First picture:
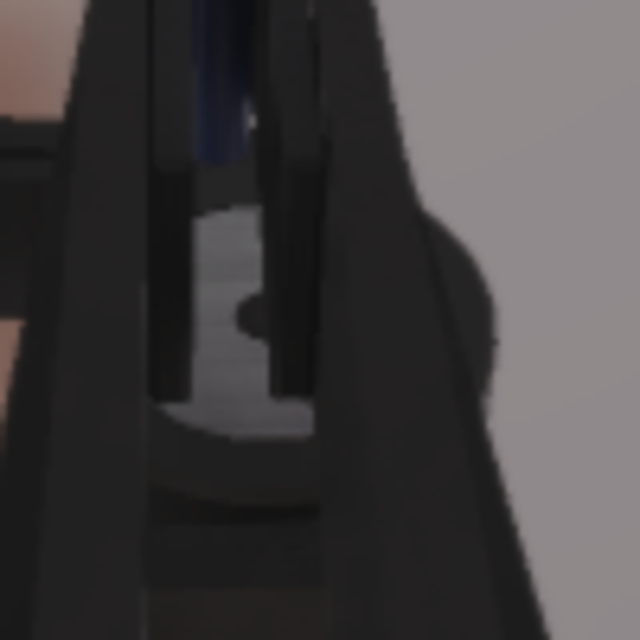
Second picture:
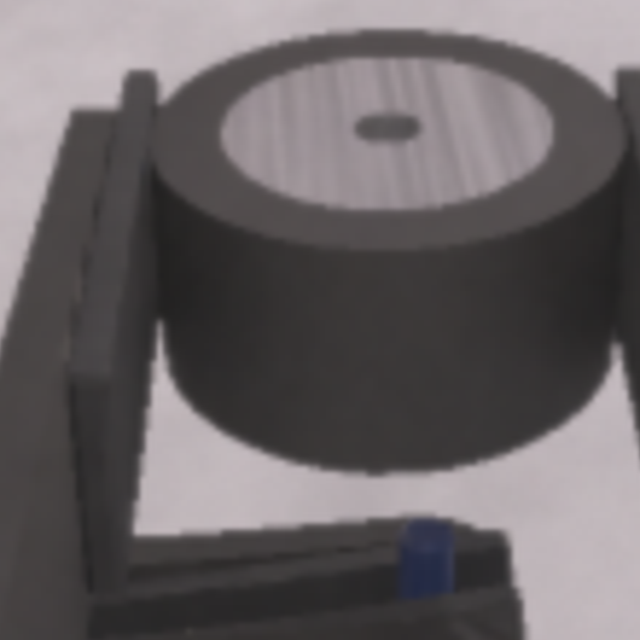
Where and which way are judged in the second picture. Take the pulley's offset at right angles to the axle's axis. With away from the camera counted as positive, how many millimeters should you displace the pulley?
-3.1 mm
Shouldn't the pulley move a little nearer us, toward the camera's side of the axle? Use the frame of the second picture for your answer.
Yes
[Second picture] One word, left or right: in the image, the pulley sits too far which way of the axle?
left
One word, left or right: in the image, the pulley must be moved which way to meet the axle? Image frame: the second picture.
right
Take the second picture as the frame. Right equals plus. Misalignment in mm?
-2.8 mm
